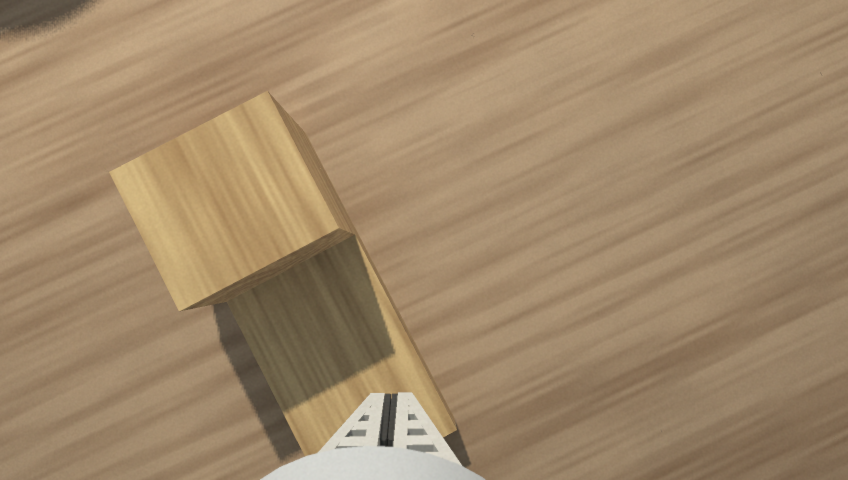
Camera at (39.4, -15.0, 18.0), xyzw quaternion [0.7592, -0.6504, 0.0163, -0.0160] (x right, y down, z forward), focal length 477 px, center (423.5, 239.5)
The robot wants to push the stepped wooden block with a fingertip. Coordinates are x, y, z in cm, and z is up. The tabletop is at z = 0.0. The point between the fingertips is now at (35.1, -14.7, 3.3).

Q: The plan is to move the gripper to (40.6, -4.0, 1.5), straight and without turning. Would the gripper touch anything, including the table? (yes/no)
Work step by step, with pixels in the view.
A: Path of the gripper's tip: (391, 398) to (113, 178)
Height above the table: 3.3 cm to 1.5 cm
After 5.3 cm, a finger hits the stepped wooden block at (239, 289).
Answer: yes
